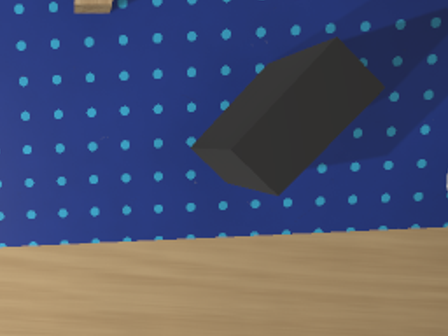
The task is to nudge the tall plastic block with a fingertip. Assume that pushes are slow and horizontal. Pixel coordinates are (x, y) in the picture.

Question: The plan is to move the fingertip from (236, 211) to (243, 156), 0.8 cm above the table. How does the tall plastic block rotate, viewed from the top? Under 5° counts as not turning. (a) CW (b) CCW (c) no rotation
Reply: a
